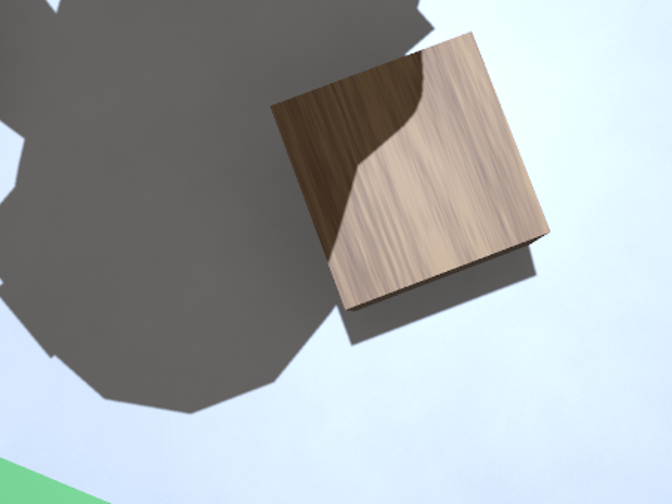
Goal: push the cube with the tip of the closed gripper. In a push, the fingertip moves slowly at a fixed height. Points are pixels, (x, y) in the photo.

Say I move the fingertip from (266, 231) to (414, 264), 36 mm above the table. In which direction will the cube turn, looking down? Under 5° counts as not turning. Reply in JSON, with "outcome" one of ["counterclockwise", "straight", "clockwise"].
{"outcome": "counterclockwise"}
